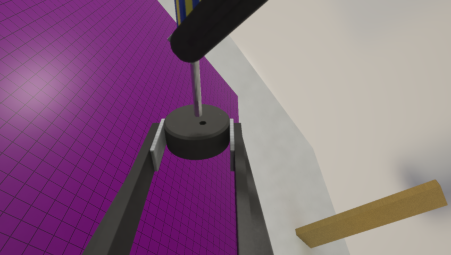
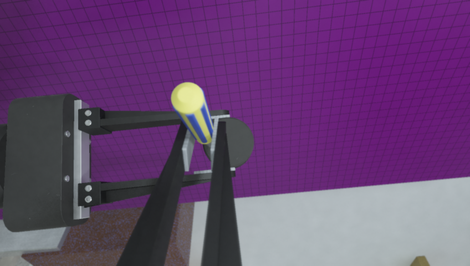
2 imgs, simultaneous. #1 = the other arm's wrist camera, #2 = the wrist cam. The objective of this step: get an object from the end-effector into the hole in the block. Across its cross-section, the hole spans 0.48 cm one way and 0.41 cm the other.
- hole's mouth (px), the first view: [202, 122]
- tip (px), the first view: [198, 115]
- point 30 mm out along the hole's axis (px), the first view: [200, 76]
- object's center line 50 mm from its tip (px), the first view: [191, 18]
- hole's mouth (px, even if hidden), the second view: [222, 147]
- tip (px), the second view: [209, 144]
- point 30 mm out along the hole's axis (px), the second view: [221, 140]
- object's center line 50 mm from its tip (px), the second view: [202, 129]
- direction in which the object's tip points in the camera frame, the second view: [-0.01, 0.19, 0.98]
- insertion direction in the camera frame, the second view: [-0.01, 0.19, 0.98]
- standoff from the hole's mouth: 11 mm
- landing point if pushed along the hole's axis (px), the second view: [210, 146]
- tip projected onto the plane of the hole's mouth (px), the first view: [199, 131]

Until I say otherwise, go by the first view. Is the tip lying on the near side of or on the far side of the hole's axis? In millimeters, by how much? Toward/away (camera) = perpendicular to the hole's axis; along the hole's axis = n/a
near side, 9 mm

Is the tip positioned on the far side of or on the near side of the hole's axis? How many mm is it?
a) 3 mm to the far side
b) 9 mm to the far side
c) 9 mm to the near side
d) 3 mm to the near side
c

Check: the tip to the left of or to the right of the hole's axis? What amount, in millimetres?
left, 2 mm

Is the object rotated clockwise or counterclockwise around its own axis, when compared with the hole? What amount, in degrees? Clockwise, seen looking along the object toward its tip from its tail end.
Can't tell exactly from this view: somewhere between 31.0° clockwise and 10.0° counterclockwise. A closer look or another angle would help.

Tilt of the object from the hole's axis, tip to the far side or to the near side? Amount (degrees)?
0.0°

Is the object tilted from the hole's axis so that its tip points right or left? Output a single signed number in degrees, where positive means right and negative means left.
0.0
